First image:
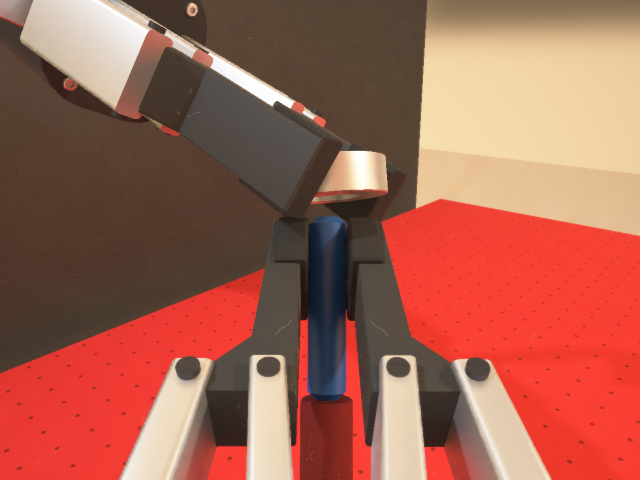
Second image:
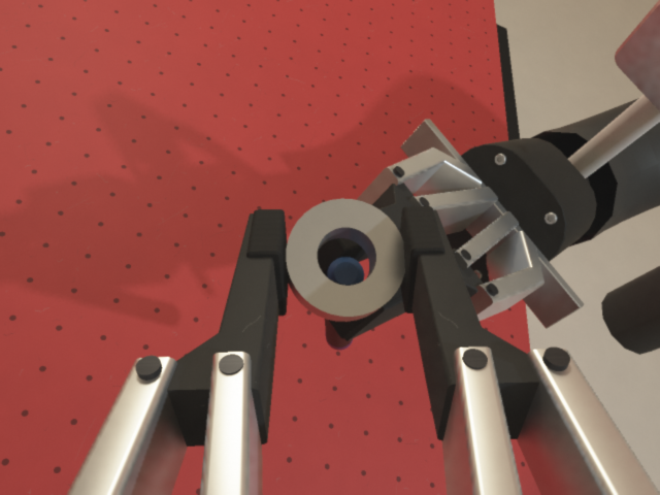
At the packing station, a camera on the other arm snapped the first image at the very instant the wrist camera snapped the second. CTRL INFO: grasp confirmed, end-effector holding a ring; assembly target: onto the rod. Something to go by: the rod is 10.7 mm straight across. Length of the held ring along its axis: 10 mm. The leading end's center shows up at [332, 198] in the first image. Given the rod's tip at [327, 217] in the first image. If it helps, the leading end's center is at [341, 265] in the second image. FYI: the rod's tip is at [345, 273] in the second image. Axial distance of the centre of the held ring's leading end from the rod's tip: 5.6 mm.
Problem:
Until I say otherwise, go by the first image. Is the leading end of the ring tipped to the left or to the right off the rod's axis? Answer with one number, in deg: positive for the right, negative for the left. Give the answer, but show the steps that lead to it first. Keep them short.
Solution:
Leading end at [332, 198]
10 mm back along its center line: [329, 162]
If it were straight, that would be at [332, 162]
The difference has a component of 3.0 px to the left
At about 3.56 px/mm, that's 3.0 / 3.56 = 0.8 mm
Its tail end leans asin(0.8 / 10) = 5° that way, so its leading end points to the right
Answer: 5

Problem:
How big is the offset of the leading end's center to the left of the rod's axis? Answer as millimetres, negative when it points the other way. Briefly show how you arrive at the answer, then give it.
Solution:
Leading end at [332, 198], rod at [327, 217]
Gap along the axis ≈ 5.6 mm
Pushed straight on, it lands at [332, 217]
Its miss has a component of 4.9 px to the right
Scale that way ≈ 3.59 px/mm
Offset = 4.9 / 3.59 = 1.4 mm
Answer: -1.4

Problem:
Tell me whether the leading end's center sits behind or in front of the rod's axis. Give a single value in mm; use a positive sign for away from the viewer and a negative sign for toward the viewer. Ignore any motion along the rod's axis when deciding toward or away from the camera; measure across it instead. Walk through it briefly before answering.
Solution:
The first image: leading end at [332, 198], rod at [327, 217]
The second image: leading end at [341, 265], rod at [345, 273]
Let g be the gap along the axis, d the offset away from the first image's camera, and s the offset to the right in the first image
s ≈ 1.4 mm
In the first image it looks 5.5 mm out along the axis: 0.99 g - 0.14 d = 5.5
In the second image it looks -1.3 mm across the axis (right is positive): -0.78 d - 0.63 s = -1.3
Solving: g = 5.6 mm, d = 0.5 mm
Answer: 0.5

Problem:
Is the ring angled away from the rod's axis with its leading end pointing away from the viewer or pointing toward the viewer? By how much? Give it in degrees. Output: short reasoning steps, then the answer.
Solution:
Leading end at [332, 198]
10 mm back along its center line: [329, 162]
If it were straight, that would be at [332, 162]
The difference has a component of 0.7 px toward the viewer
At about 0.87 px/mm, that's 0.7 / 0.87 = 0.8 mm
Its tail end leans asin(0.8 / 10) = 5° that way, so its leading end points away from the viewer
Answer: 5 deg away

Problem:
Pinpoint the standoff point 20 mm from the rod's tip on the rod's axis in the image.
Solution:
[328, 146]

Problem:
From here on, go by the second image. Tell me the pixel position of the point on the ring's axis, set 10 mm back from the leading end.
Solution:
[346, 256]

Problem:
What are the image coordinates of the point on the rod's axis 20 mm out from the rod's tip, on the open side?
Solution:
[348, 253]

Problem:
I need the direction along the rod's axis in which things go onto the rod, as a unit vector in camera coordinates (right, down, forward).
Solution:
[0.00, 0.27, 0.96]

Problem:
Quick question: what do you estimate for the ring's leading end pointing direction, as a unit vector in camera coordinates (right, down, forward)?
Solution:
[-0.11, 0.24, 0.96]

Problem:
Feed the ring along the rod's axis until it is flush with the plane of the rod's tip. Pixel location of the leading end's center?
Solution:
[341, 270]
